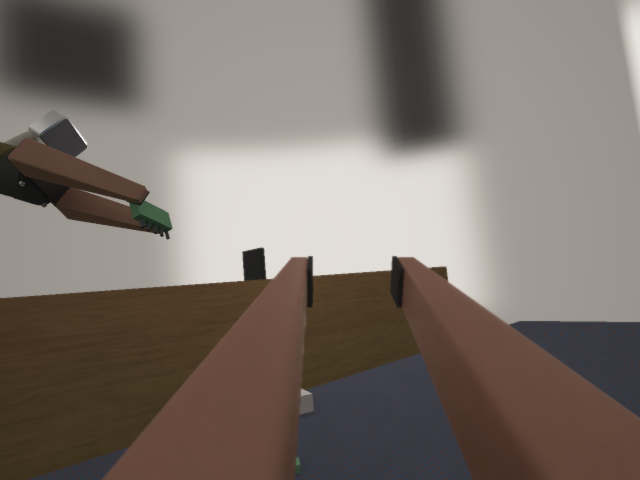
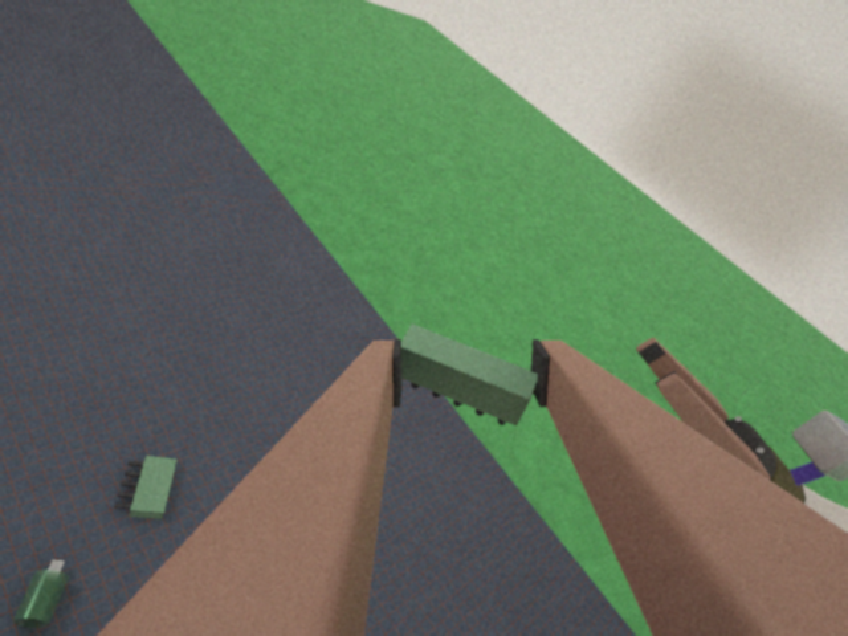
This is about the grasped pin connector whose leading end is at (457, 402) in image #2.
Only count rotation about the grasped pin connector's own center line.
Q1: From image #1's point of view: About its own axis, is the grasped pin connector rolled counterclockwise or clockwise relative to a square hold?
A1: Counterclockwise

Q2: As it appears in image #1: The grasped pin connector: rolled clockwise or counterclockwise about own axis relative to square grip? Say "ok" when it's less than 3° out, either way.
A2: Counterclockwise
